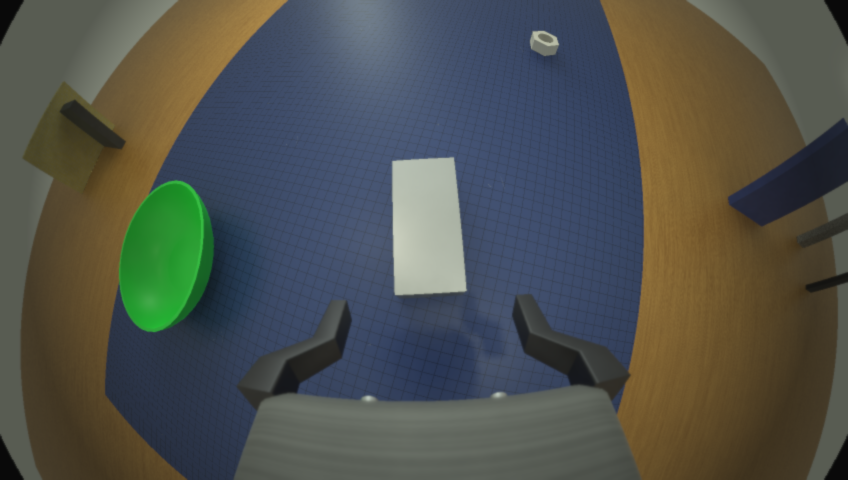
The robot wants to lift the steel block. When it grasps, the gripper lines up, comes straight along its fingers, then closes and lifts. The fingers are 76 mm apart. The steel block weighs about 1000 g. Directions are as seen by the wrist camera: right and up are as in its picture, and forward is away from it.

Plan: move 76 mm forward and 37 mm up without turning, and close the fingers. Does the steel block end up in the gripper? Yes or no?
Yes
